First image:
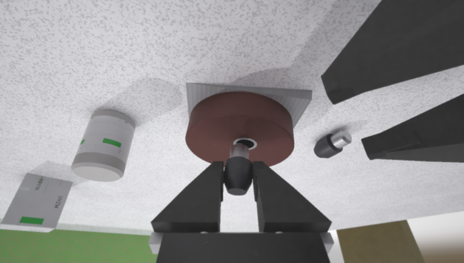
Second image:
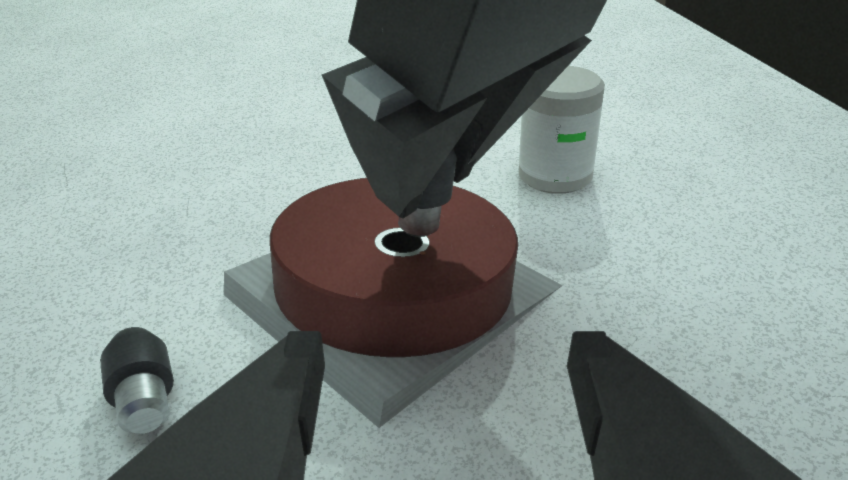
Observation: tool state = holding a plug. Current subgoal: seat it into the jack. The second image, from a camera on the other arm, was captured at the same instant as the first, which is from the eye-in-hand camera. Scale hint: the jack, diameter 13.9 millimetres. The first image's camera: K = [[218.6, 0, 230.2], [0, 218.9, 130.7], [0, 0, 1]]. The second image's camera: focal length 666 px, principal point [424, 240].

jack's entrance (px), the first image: [245, 144]
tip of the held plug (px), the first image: [239, 146]
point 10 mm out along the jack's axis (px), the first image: [244, 156]
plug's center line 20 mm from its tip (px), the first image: [238, 171]
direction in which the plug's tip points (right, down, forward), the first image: [0.08, -0.80, 0.60]
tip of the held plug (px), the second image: [418, 229]
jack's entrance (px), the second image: [402, 241]
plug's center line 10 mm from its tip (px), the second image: [420, 203]
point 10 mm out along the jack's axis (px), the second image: [402, 215]
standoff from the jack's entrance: 4.7 mm
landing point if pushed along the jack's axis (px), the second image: [417, 241]
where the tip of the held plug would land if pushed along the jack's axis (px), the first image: [240, 141]

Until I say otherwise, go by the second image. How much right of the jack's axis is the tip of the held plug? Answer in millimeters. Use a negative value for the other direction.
5.1

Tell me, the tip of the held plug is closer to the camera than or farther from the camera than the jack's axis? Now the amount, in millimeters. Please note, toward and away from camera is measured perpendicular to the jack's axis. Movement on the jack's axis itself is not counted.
0.7 mm farther

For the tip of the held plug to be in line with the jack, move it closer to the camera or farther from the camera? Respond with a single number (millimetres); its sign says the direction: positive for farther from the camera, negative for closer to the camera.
-0.7

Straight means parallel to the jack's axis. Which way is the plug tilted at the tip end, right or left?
Left

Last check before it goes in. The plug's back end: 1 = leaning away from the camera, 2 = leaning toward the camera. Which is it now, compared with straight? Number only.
2

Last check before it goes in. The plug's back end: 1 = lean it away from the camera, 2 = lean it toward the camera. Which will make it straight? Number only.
1

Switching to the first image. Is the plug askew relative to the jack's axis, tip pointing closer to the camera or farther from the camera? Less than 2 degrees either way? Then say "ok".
farther
